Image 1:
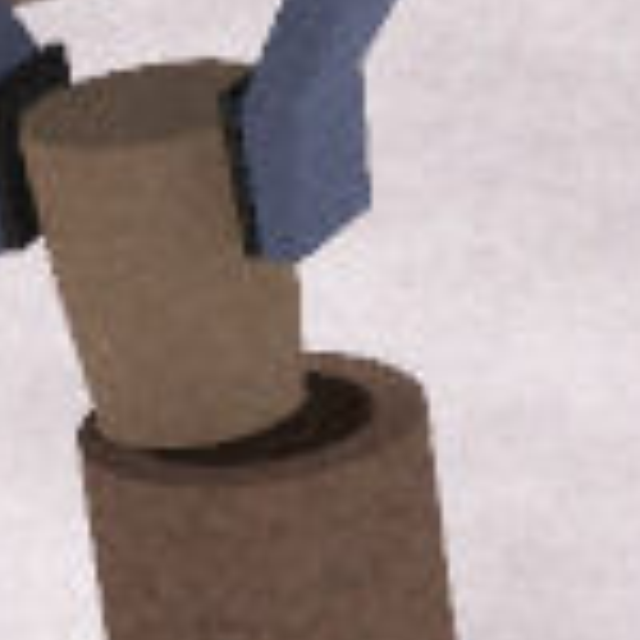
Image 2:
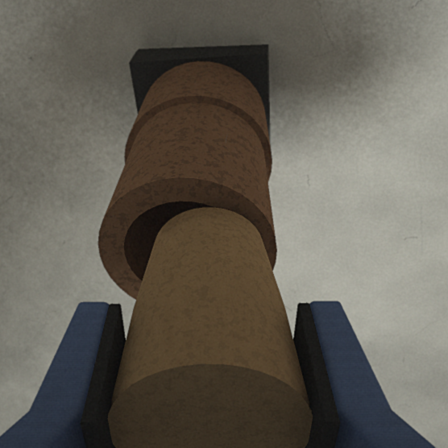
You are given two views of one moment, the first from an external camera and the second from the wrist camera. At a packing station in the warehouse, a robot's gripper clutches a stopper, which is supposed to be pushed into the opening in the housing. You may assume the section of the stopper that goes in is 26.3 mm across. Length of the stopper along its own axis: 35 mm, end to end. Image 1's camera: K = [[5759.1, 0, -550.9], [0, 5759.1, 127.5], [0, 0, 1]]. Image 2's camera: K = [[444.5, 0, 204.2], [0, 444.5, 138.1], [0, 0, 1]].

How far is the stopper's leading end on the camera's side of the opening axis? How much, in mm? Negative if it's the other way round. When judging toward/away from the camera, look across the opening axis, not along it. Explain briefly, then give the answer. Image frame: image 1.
Image 1: leading end at [201, 407], opening at [251, 417]
Image 2: leading end at [208, 251], opening at [186, 252]
Let g be the gap along the axis, d the offset away from image 1's camera, and s the offset to the right in image 1
s ≈ -5.1 mm
In image 1 it looks 1.8 mm out along the axis: 0.93 g + 0.37 d = 1.8
In image 2 it looks 4.4 mm across the axis (right is positive): 0.61 d - 0.8 s = 4.4
Solving: g = 1.7 mm, d = 0.5 mm
=> -0.5

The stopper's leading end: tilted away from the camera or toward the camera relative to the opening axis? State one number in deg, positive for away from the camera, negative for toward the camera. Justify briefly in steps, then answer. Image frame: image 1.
Leading end at [201, 407]
30 mm back along its center line: [154, 146]
If it were straight, that would be at [166, 147]
The difference has a component of 2.0 px away from the camera
At about 3.1 px/mm, that's 2.0 / 3.1 = 0.6 mm
Its rear end leans asin(0.6 / 30) = 1° that way, so its leading end points toward the camera
=> -1

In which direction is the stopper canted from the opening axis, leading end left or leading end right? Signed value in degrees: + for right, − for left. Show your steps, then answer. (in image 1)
Leading end at [201, 407]
30 mm back along its center line: [154, 146]
If it were straight, that would be at [166, 147]
The difference has a component of 12.0 px left
At about 9.47 px/mm, that's 12.0 / 9.47 = 1.3 mm
Its rear end leans asin(1.3 / 30) = 2° that way, so its leading end points right
=> 2
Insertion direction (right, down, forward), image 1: [0.16, 0.94, 0.31]
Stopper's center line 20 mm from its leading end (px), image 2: [209, 335]
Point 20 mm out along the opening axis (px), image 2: [176, 334]
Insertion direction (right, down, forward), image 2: [0.05, -0.47, 0.88]
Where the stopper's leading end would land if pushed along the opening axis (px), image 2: [209, 246]
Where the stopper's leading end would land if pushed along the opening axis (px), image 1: [203, 421]
